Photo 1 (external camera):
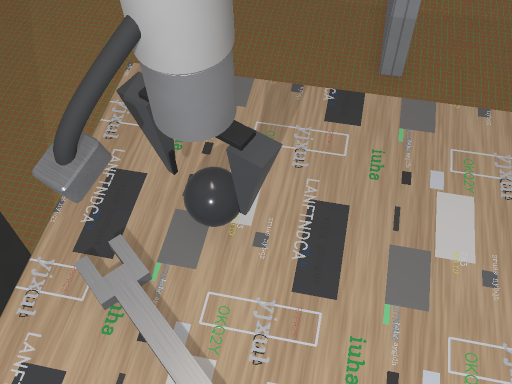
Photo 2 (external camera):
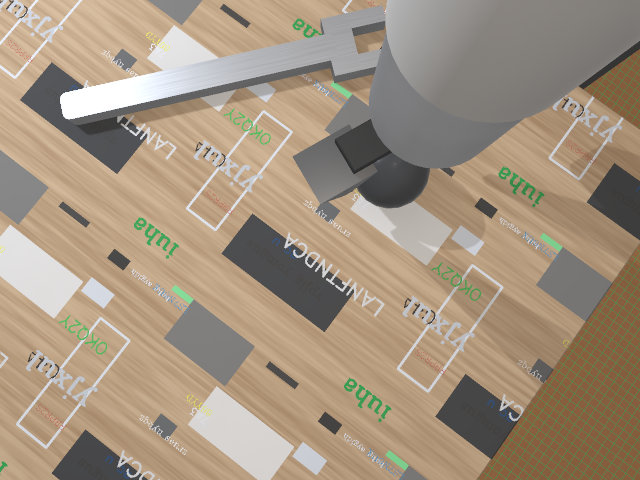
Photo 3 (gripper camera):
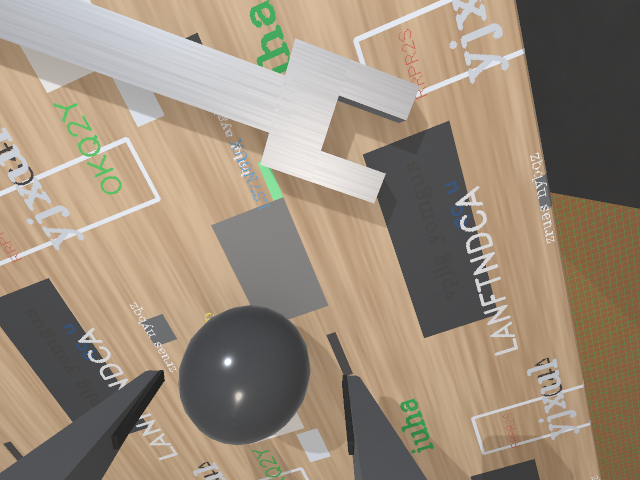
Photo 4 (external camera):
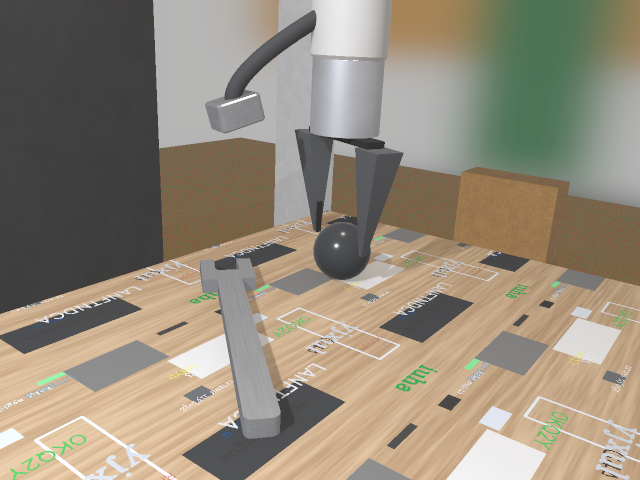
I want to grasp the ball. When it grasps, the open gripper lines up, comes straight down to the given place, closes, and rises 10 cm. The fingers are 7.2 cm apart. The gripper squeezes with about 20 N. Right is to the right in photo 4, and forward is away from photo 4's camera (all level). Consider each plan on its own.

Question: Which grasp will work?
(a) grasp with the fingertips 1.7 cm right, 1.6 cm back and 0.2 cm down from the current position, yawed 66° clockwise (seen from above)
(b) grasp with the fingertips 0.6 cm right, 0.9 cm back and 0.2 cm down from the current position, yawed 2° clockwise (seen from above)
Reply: (b)

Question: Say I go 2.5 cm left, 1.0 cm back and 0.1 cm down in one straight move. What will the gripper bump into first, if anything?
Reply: Nothing

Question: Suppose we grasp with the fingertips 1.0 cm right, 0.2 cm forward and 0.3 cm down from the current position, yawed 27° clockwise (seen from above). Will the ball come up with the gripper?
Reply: Yes

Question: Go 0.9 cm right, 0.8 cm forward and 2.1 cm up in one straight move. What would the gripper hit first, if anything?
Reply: Nothing

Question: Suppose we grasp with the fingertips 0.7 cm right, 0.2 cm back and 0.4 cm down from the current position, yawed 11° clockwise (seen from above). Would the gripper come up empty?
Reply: No.
